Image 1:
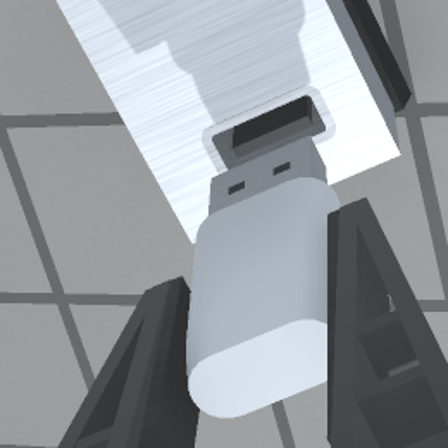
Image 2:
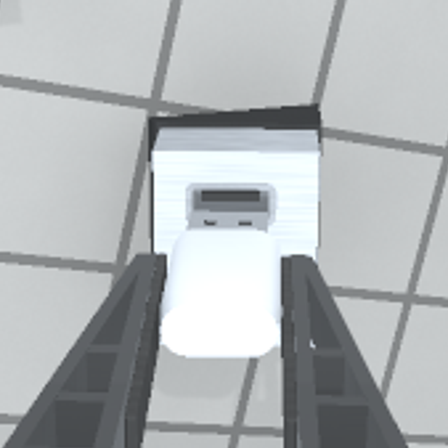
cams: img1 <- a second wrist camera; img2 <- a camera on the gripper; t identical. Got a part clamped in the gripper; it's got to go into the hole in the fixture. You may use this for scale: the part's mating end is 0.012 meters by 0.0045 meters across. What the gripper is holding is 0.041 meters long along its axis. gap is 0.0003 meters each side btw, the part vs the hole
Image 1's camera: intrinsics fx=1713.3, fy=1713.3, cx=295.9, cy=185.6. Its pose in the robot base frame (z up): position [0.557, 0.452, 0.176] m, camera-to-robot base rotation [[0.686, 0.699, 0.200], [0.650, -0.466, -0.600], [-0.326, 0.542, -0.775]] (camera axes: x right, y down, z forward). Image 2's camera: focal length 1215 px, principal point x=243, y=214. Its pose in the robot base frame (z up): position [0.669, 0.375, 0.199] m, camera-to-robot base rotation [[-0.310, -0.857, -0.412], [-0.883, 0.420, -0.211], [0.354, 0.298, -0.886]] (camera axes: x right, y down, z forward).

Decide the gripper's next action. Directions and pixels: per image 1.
It's lined up and straight, so guide it straight in.
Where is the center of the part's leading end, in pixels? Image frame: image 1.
x=268, y=172
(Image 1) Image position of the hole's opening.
x=268, y=133
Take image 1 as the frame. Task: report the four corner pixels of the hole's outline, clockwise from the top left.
x=209, y=136, x=309, y=93, x=327, y=130, x=229, y=172
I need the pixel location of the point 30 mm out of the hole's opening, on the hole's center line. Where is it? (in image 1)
x=267, y=255
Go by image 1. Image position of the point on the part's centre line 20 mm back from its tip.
x=267, y=258
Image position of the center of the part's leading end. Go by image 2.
x=228, y=224
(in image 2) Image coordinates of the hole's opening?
x=230, y=204
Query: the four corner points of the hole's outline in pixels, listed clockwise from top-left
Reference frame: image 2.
x=192, y=189, x=269, y=190, x=269, y=219, x=192, y=218
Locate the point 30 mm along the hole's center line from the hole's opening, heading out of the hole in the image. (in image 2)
x=224, y=270
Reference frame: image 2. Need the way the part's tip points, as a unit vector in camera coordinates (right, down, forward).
[0.02, -0.31, 0.95]
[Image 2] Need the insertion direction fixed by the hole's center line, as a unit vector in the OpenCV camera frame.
[0.02, -0.32, 0.95]
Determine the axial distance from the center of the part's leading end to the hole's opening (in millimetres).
10.5 mm
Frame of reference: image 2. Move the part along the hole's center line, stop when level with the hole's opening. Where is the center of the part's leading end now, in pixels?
x=230, y=204
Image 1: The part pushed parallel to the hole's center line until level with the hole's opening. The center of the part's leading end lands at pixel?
x=269, y=134
